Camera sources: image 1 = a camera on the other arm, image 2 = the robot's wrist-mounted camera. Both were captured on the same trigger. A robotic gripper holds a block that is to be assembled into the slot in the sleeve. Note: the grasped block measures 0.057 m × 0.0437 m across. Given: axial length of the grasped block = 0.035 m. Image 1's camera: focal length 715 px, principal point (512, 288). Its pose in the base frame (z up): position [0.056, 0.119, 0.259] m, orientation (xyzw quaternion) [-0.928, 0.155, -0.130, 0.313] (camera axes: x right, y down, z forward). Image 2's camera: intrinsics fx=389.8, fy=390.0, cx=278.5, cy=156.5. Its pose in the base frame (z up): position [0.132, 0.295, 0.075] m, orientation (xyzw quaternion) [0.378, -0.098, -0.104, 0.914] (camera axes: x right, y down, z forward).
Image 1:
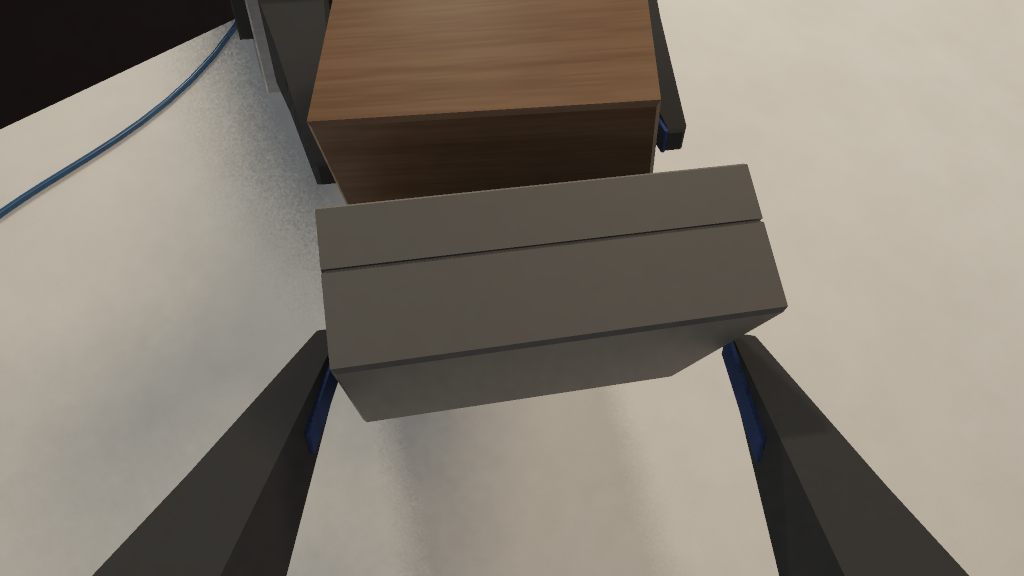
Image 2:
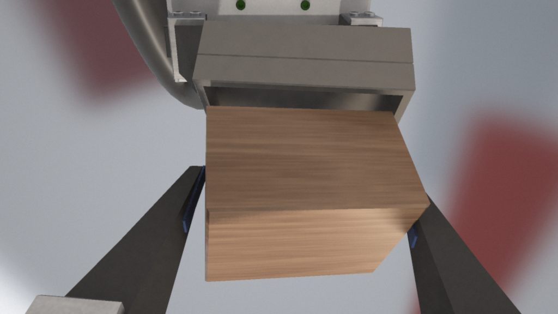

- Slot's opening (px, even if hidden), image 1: (519, 246)
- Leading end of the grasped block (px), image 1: (495, 198)
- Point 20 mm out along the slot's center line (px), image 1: (502, 148)
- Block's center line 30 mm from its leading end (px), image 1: (498, 83)
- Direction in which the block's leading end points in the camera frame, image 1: [-0.01, 0.86, -0.51]
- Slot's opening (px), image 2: (300, 128)
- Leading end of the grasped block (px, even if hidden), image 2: (290, 153)
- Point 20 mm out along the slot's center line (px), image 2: (297, 181)
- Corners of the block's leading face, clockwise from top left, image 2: (208, 105), (388, 111), (349, 187), (206, 188)
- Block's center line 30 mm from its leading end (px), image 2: (304, 232)
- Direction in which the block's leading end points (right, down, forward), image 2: [-0.12, -0.78, 0.62]
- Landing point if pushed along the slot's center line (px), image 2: (292, 128)
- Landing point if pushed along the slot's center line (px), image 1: (504, 248)
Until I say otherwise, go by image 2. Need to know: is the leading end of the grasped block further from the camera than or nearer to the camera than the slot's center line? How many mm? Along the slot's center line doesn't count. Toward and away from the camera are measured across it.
Further, 0.1 mm
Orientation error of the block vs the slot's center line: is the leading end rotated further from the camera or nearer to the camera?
Further
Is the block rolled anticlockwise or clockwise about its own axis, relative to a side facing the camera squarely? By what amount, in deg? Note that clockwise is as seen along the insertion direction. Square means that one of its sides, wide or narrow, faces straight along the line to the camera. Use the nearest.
Clockwise, 16 deg
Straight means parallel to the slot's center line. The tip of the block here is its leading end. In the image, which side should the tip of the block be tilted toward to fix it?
Right
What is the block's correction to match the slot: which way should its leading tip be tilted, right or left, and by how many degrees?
Right, 11 degrees
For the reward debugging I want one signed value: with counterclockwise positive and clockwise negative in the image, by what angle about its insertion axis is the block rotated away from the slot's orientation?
-11°
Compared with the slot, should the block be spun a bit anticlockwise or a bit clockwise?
anticlockwise
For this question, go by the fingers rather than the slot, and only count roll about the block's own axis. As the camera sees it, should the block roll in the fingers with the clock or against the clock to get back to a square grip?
against the clock
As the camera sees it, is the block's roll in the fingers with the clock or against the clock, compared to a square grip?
with the clock
